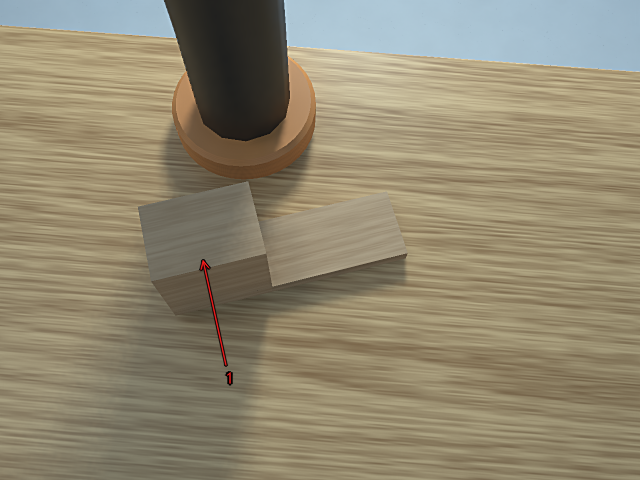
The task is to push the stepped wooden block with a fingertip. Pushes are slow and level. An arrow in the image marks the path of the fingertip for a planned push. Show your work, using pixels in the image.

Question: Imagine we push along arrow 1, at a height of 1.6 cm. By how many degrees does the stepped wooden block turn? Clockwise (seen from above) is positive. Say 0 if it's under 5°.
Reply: Center of mass: (232, 249)
Path: (226, 365) to (203, 261)
Looking along the push, its line passes 1.8 cm left of the center of mass.
Pushing on the left turns it clockwise.
Answer: 18
